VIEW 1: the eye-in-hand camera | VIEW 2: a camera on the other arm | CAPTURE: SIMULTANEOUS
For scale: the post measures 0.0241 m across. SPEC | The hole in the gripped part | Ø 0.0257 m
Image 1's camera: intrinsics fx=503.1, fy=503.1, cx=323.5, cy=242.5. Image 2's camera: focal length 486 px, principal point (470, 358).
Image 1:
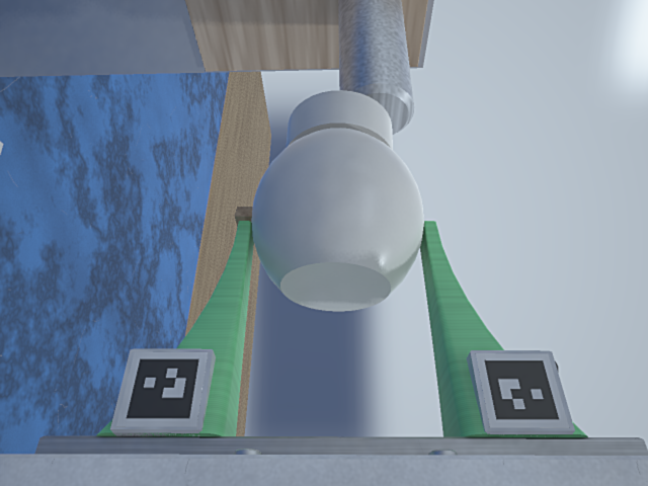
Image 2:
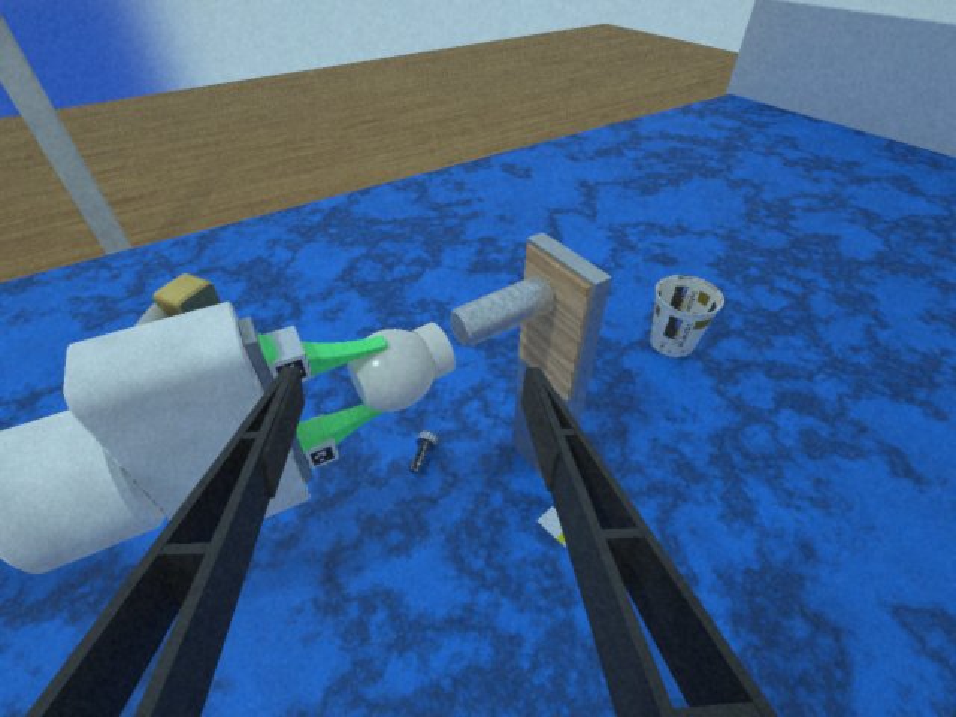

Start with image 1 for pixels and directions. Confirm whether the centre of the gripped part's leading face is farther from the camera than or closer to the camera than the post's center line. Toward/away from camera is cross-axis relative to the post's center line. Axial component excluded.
closer

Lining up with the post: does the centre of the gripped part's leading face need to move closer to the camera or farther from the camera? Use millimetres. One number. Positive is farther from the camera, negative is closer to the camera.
5.0

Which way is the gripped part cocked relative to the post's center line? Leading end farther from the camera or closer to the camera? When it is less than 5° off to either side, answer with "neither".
neither

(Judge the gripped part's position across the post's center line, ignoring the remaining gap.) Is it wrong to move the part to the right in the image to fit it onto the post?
No

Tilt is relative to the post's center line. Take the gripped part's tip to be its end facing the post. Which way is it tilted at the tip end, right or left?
right

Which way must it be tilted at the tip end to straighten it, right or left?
left
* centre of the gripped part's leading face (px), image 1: (339, 129)
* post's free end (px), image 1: (377, 117)
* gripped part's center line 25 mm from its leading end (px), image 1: (337, 195)
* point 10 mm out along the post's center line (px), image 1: (378, 140)
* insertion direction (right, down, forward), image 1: [0.01, -0.85, 0.52]
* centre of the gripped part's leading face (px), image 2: (441, 346)
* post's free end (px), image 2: (458, 329)
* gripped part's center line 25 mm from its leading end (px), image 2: (404, 364)
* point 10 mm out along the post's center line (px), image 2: (443, 335)
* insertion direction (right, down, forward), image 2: [0.84, -0.39, 0.38]
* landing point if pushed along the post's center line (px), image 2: (455, 340)
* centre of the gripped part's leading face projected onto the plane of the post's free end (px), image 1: (339, 107)

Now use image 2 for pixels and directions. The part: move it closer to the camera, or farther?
Closer
